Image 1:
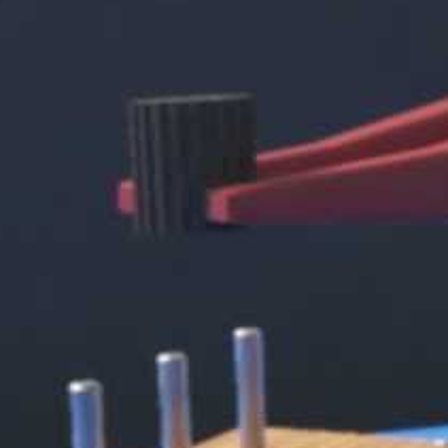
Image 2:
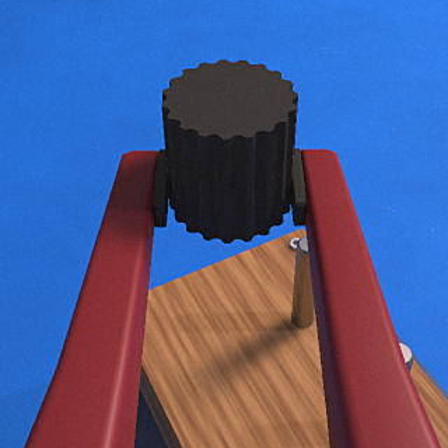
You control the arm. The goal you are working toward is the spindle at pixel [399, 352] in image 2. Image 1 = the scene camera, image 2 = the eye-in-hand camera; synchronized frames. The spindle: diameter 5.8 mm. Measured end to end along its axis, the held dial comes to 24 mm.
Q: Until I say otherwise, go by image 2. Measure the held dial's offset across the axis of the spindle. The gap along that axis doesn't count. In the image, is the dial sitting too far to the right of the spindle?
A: No
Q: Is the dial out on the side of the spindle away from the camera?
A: Yes
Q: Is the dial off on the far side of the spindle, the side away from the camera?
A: Yes
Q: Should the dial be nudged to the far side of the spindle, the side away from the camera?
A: No
